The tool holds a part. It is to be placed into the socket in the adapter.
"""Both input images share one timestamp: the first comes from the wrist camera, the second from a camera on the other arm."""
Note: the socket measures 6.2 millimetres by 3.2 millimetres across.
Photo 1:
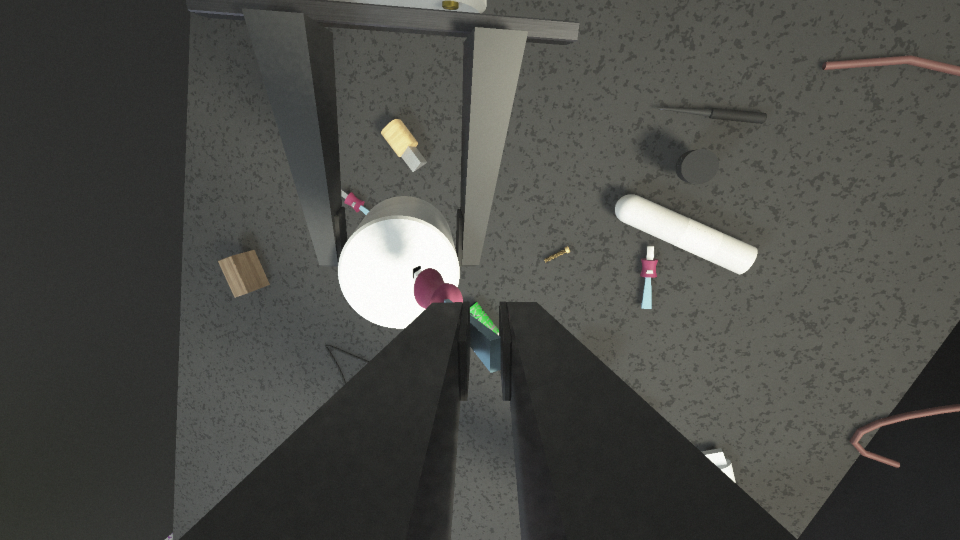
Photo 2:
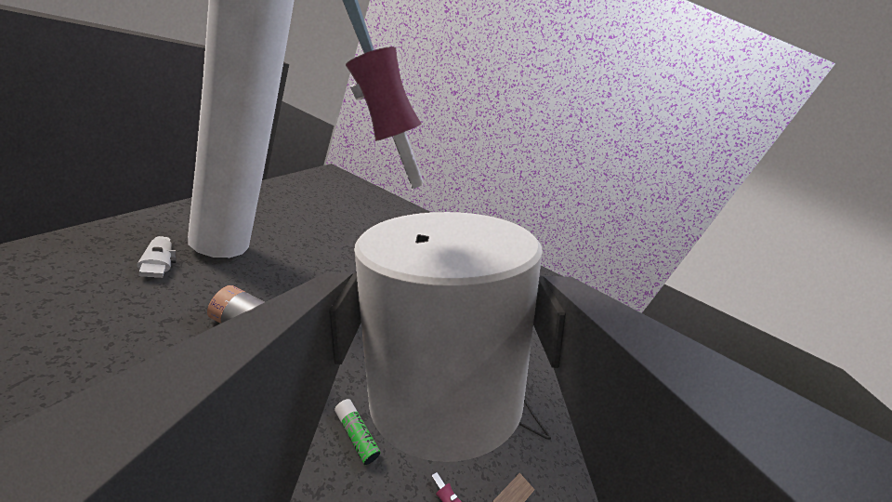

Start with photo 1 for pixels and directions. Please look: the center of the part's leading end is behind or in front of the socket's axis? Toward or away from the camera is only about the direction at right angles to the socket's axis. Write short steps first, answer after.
Photo 1: tip at (417, 277), socket at (416, 273)
Photo 2: tip at (418, 185), socket at (422, 238)
Let g be the gap along the axis, d the offset away from photo 1's camera, and s the offset to the right in photo 1
s ≈ 0.3 mm
In photo 1 it looks 1.3 mm out along the axis: 0.33 g + 0.95 d = 1.3
In photo 2 it looks 11.9 mm out along the axis: 0.93 g + 0.36 d + 0.05 s = 11.9
Solving: g = 14.2 mm, d = -3.5 mm
=> in front
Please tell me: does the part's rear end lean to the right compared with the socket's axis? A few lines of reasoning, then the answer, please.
Tip at (417, 277)
50 mm back along its center line: (483, 342)
If it were straight, that would be at (413, 351)
The difference has a component of 69.9 px to the right
At about 4.29 px/mm, that's 69.9 / 4.29 = 16.3 mm
Its rear end leans asin(16.3 / 50) = 19° that way, so its tip points to the left
=> yes
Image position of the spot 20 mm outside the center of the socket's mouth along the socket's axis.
(415, 293)
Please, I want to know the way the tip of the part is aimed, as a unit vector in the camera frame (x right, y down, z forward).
[-0.44, -0.29, 0.85]
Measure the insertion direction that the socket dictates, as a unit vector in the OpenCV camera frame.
[-0.13, -0.32, 0.94]
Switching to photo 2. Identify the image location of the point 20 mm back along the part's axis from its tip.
(384, 92)
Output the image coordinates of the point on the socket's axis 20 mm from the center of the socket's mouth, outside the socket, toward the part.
(421, 155)
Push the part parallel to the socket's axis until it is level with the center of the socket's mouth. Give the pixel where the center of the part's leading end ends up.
(419, 243)
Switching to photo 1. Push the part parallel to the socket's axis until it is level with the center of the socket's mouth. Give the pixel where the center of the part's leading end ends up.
(418, 264)
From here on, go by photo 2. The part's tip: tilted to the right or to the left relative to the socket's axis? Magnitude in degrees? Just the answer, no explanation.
19° right
